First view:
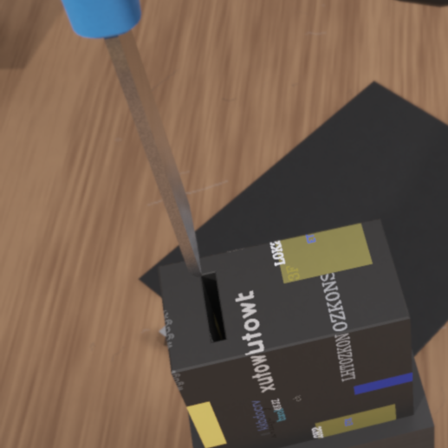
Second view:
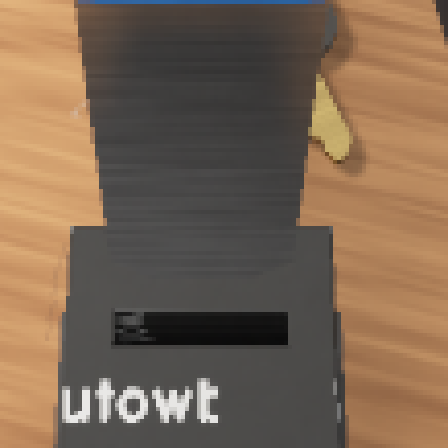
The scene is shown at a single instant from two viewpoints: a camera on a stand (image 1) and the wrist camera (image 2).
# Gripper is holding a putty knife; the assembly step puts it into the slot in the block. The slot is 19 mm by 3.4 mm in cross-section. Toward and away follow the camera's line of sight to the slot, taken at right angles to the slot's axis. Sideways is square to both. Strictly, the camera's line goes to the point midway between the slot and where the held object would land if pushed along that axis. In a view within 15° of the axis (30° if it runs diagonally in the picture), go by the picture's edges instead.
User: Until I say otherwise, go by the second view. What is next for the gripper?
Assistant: It's lined up and straight, so slide it straight in.
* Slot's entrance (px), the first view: [213, 306]
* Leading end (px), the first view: [196, 259]
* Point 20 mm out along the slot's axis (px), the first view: [196, 257]
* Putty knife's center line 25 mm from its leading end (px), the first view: [171, 187]
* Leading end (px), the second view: [201, 274]
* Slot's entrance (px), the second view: [201, 328]
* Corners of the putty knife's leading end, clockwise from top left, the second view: [156, 269], [246, 269], [246, 280], [155, 280]
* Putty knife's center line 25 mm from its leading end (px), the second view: [201, 187]
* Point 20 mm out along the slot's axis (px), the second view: [201, 271]
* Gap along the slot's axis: 1.90 cm
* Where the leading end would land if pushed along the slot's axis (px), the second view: [201, 328]
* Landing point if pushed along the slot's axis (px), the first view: [213, 306]
